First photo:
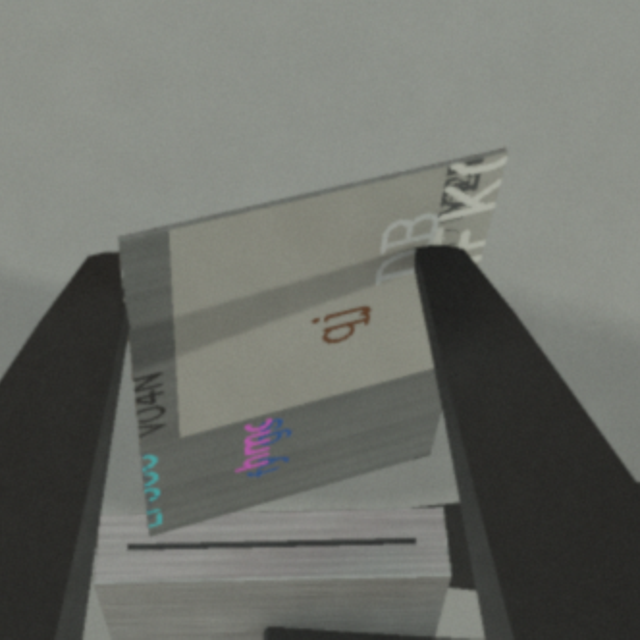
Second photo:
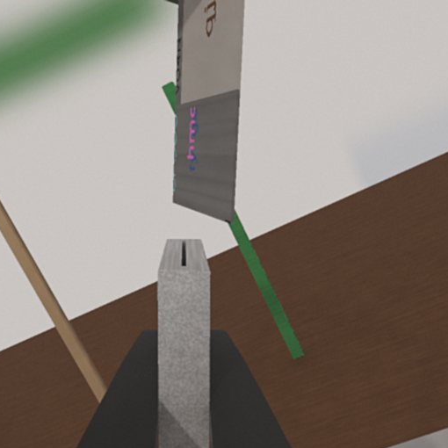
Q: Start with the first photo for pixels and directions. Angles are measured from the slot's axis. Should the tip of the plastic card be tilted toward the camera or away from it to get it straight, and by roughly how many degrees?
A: Away from the camera, 2°
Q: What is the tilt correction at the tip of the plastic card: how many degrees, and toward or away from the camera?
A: 2° away from the camera
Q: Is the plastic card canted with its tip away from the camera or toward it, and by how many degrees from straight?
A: Tip toward the camera, 2°
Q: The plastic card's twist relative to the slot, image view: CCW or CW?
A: CCW
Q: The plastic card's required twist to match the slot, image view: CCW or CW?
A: CW
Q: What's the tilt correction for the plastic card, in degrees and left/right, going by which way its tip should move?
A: 2° right
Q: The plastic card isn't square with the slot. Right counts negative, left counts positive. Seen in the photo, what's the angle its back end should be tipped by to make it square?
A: 2°
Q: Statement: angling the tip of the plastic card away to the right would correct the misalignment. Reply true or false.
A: true
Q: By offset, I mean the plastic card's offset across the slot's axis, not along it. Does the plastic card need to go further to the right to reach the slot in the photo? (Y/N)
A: N
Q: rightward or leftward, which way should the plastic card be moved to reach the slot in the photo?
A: leftward
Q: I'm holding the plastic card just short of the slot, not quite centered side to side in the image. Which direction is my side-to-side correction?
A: Leftward.
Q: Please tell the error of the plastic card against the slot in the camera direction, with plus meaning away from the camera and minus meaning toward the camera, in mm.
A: +4.3 mm
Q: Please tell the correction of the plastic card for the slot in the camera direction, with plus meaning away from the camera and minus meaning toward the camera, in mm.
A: -4.3 mm
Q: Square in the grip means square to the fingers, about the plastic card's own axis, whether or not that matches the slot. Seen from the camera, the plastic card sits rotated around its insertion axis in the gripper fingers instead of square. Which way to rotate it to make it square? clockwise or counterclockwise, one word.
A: clockwise
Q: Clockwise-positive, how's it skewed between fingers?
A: -17°
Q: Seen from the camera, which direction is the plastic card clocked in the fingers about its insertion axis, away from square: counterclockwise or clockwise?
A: counterclockwise
